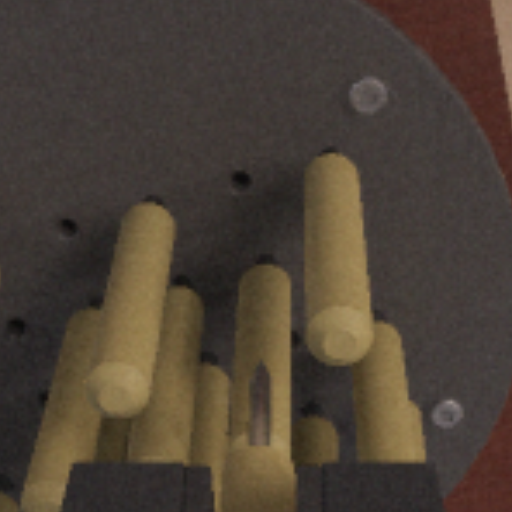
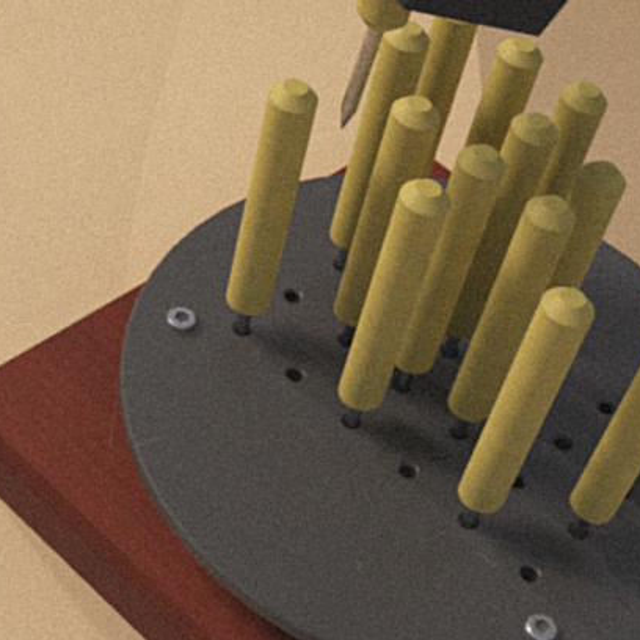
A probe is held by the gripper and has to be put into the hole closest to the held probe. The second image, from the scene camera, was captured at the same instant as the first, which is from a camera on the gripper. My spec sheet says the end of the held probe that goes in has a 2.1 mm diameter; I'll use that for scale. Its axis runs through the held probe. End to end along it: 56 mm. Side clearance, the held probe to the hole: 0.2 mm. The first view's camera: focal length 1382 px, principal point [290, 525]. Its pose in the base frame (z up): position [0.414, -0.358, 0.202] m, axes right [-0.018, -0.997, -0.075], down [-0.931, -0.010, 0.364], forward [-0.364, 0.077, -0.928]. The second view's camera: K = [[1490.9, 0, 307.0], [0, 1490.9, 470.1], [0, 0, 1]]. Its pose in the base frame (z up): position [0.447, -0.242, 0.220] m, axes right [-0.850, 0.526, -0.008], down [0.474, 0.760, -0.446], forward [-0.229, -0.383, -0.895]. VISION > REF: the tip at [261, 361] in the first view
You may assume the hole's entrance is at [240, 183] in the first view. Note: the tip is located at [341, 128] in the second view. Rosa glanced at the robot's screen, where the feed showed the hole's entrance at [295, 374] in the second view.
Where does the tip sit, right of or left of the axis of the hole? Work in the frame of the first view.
Right
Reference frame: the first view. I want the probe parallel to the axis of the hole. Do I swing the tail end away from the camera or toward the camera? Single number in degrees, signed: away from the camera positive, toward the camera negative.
-5
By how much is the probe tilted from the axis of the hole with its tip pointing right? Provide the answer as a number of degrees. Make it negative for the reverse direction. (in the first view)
0
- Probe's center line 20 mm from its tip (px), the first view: [257, 496]
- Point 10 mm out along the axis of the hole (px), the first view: [237, 217]
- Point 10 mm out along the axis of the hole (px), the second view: [308, 328]
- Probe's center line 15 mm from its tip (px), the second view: [376, 27]
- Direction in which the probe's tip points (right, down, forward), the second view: [-0.26, 0.63, 0.73]
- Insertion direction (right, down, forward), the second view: [-0.19, 0.61, 0.77]
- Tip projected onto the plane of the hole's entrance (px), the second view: [281, 358]
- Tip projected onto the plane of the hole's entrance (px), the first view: [267, 179]
